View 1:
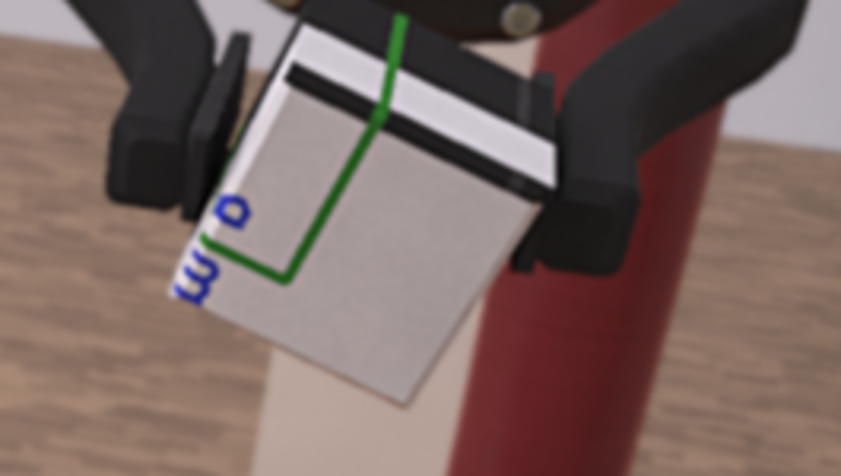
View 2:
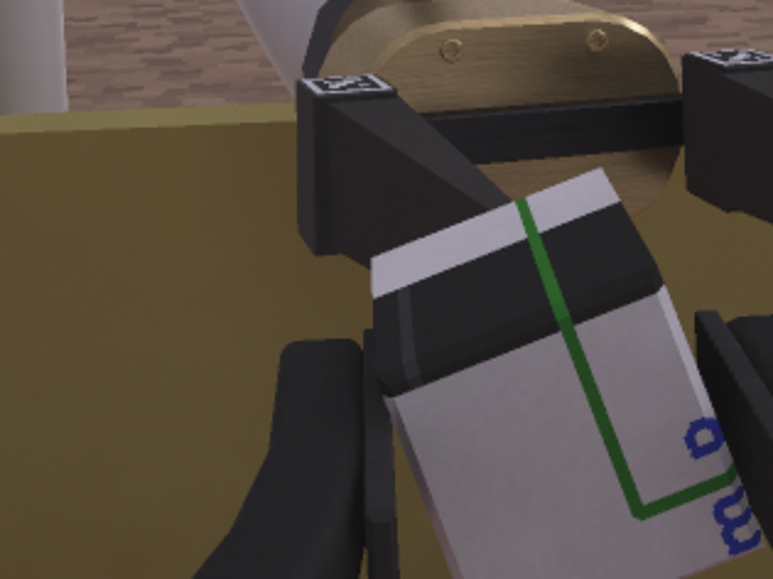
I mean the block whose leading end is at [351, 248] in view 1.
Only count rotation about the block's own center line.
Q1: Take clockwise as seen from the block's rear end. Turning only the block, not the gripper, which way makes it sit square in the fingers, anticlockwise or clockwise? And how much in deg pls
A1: 18.5° clockwise
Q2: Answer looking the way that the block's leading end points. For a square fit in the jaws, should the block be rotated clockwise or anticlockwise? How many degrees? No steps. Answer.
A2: 18.5° clockwise
